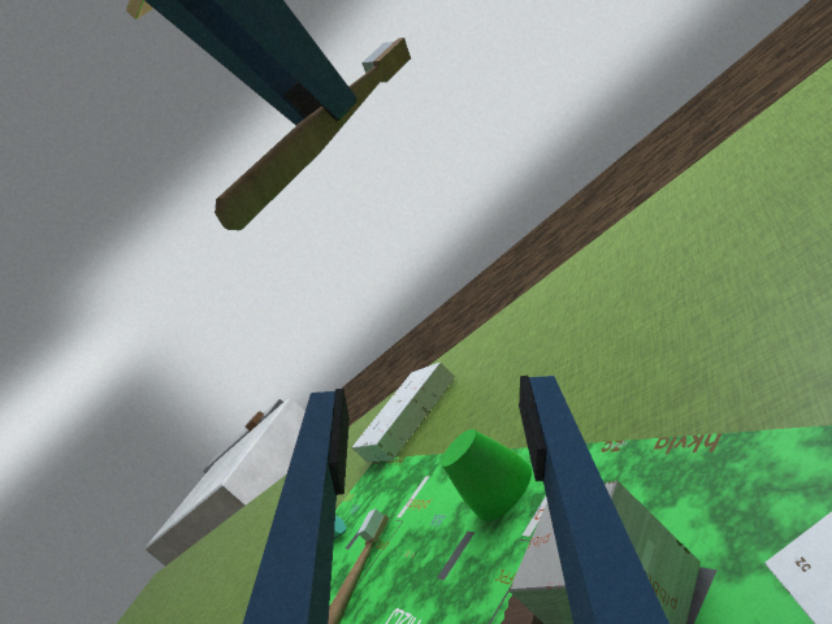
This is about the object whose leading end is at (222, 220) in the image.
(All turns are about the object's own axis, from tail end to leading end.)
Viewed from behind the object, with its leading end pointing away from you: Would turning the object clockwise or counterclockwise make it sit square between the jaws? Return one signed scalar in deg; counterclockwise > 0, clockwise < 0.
-30

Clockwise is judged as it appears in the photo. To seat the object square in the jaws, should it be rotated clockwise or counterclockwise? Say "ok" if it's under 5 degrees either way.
Counterclockwise
